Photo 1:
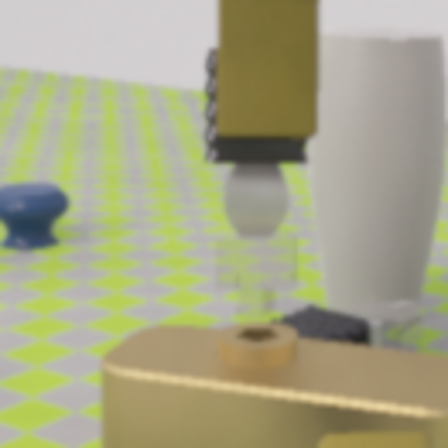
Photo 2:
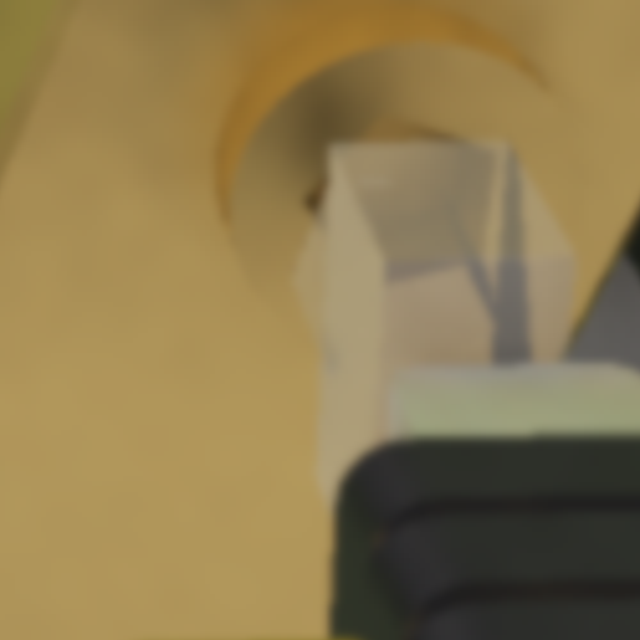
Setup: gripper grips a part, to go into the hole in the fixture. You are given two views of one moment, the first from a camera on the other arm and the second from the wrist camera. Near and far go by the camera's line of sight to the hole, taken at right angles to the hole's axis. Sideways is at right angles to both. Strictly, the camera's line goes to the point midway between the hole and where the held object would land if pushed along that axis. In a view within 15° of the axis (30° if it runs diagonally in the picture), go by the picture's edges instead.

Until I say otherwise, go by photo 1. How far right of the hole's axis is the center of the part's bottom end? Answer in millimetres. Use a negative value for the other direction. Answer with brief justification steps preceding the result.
Tip at (254, 312), hole at (257, 334)
Gap along the axis ≈ 6.5 mm
Pushed straight in, it lands at (254, 338)
Its miss has a component of 3.5 px left
Scale that way ≈ 4.23 px/mm
Offset = 3.5 / 4.23 = 0.8 mm
Final answer: -0.8

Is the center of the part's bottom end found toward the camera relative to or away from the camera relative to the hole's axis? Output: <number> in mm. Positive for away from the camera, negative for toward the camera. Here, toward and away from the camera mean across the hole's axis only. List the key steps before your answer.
Photo 1: tip at (254, 312), hole at (257, 334)
Photo 2: tip at (379, 246), hole at (406, 203)
Let g be the gap along the axis, d the offset away from photo 1's camera, and s the offset to the right in photo 1
s ≈ -0.8 mm
In photo 1 it looks 5.2 mm out along the axis: 0.94 g + 0.33 d = 5.2
In photo 2 it looks -2.2 mm across the axis (right is positive): 0.89 d - 0.45 s = -2.2
Solving: g = 6.5 mm, d = -2.9 mm
Final answer: -2.9

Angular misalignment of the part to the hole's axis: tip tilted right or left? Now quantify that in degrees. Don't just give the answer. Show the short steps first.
Tip at (254, 312)
30 mm back along its center line: (255, 187)
If it were straight, that would be at (255, 187)
The difference has a component of 0.0 px right
At about 4.35 px/mm, that's 0.0 / 4.35 = 0.0 mm
Its rear end leans asin(0.0 / 30) = 0° that way
Final answer: 0°

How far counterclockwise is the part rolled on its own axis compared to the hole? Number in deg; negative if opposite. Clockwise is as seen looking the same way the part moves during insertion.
21
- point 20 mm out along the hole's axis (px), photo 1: (258, 253)
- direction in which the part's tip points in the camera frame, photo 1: [-0.02, 0.99, 0.17]
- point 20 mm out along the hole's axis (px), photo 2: (500, 395)
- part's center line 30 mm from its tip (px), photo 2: (533, 583)
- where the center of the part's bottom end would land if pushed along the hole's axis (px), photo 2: (353, 190)
